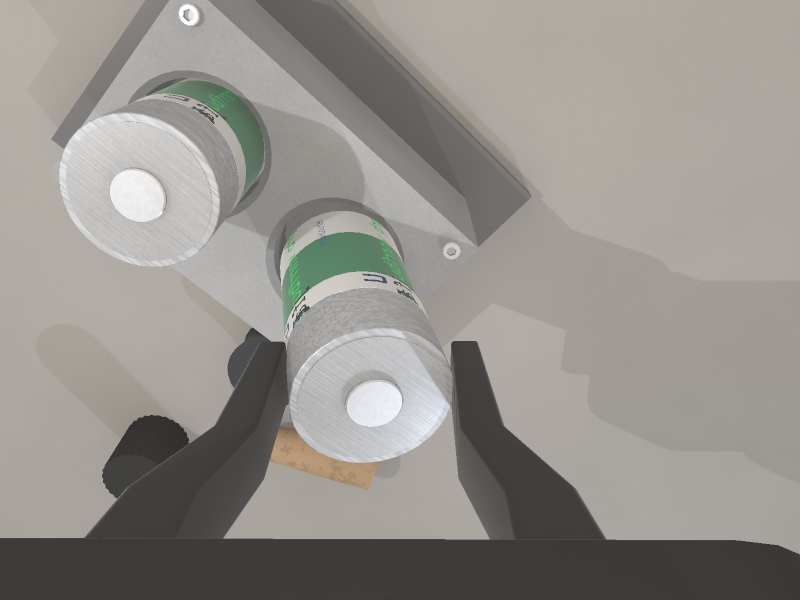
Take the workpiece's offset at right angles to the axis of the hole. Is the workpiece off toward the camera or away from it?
toward
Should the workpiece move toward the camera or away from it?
away
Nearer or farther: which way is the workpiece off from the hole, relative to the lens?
Nearer
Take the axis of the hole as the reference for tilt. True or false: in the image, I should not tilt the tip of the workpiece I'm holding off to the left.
True
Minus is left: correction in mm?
-1.5 mm
